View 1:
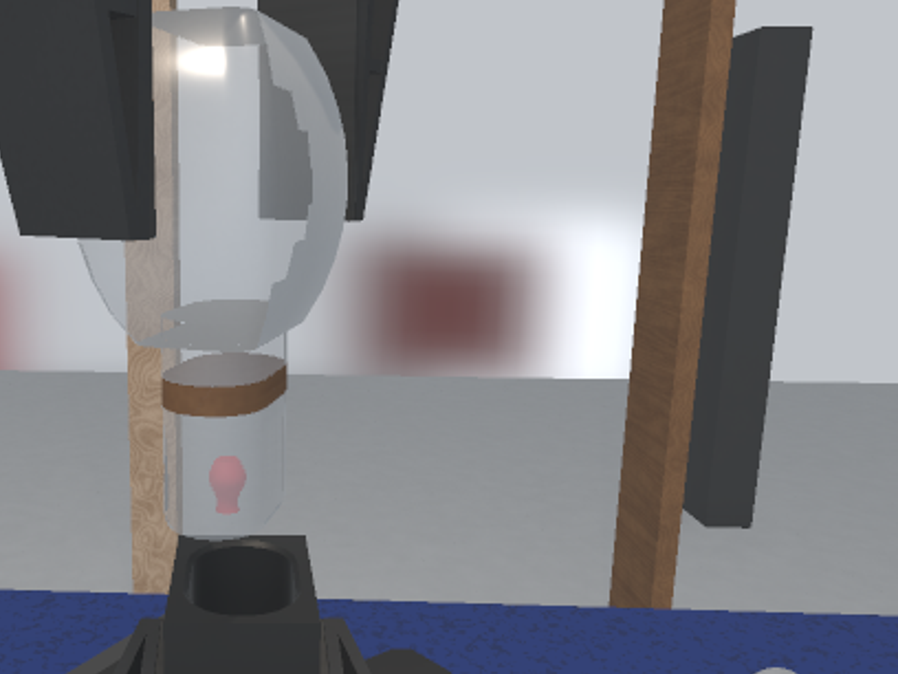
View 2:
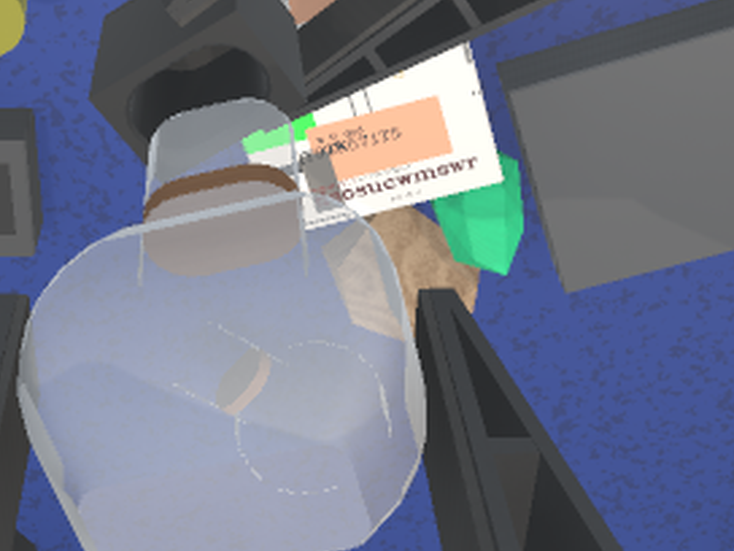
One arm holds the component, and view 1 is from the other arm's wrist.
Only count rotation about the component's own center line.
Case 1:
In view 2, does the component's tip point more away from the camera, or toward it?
away

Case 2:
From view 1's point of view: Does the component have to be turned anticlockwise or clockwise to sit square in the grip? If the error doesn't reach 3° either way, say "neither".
clockwise

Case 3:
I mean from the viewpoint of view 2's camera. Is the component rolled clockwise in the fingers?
no

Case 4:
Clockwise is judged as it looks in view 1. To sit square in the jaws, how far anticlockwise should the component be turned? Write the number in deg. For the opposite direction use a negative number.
-15
